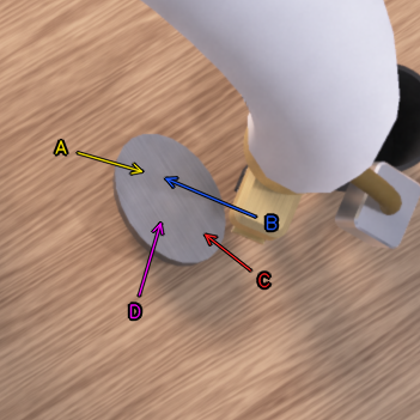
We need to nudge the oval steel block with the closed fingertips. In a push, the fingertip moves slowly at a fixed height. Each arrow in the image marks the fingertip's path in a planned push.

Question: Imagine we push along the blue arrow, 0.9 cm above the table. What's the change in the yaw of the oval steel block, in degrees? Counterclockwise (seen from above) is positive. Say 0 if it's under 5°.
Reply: 17
